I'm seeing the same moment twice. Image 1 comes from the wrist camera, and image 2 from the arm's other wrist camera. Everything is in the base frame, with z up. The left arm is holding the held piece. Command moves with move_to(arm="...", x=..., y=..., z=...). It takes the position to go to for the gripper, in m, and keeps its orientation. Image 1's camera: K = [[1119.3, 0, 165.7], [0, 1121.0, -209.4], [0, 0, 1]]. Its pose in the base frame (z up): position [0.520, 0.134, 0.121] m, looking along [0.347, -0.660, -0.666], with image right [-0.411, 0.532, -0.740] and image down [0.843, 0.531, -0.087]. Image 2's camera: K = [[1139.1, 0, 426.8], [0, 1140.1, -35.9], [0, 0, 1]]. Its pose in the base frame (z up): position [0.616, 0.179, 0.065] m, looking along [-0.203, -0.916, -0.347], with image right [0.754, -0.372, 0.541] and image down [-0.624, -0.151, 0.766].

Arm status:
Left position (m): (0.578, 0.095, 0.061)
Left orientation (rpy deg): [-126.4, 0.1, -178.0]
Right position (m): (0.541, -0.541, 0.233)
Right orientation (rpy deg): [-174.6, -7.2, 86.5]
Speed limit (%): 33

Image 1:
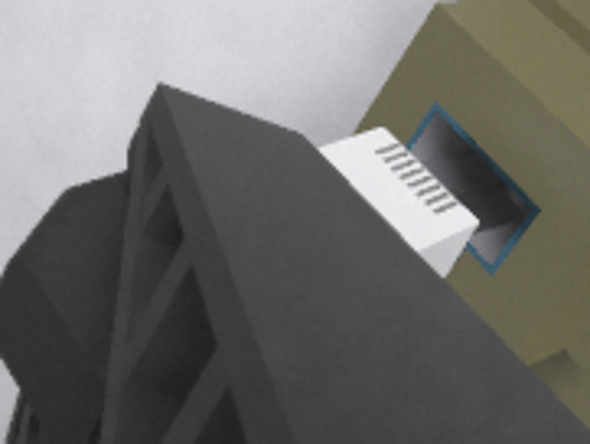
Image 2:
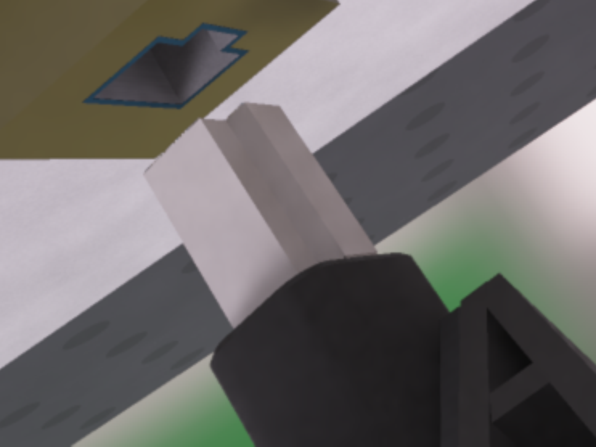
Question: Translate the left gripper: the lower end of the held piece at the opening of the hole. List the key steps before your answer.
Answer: Now at (0.578, 0.095, 0.061)
Move by (0.000, 0.000, -0.007)
x: 0.578 + 0.000 = 0.578
y: 0.095 + 0.000 = 0.095
z: 0.061 - 0.007 = 0.054
Answer: move_to(arm="left", x=0.578, y=0.095, z=0.054)

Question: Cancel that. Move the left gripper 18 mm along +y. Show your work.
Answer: Now at (0.578, 0.095, 0.061)
Move by (0.000, 0.018, 0.000)
x: 0.578 + 0.000 = 0.578
y: 0.095 + 0.018 = 0.113
z: 0.061 + 0.000 = 0.061
Answer: move_to(arm="left", x=0.578, y=0.113, z=0.061)

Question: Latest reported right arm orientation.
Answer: [-174.6, -7.2, 86.5]
